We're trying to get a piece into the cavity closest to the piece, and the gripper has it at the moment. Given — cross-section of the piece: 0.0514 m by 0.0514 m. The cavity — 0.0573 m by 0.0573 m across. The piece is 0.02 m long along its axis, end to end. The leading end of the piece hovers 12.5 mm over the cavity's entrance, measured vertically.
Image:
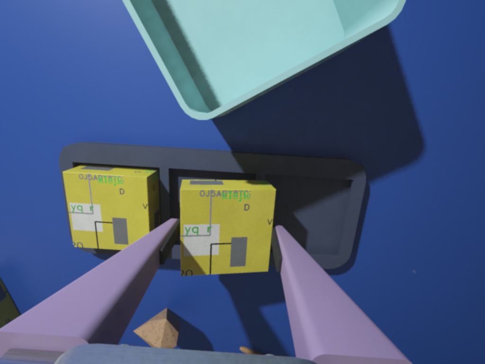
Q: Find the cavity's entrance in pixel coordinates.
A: [211, 211]
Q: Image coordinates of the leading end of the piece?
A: [224, 219]
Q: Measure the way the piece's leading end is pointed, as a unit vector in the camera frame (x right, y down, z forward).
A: [-0.17, -0.26, 0.95]
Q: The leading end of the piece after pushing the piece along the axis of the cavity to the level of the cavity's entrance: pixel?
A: [225, 211]
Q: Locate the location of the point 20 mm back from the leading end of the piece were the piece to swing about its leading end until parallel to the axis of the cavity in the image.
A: [220, 234]
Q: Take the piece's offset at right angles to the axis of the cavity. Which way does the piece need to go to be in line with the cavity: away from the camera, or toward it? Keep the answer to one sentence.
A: It needs to go away from the camera.
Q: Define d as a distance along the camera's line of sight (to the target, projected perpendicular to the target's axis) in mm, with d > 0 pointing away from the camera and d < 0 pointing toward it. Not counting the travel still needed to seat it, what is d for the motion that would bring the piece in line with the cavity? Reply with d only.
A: 3
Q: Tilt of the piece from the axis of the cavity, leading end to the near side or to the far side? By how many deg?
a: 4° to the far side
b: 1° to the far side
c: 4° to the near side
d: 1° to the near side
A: a
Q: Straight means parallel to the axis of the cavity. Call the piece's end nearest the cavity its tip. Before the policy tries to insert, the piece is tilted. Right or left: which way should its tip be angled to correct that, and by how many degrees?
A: Right, 10 degrees
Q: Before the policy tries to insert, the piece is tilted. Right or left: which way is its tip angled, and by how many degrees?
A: Left, 10 degrees
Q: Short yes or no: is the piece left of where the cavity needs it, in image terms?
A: No
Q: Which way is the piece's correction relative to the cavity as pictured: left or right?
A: Left
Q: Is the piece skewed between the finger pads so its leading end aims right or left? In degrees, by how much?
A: Left, 11°
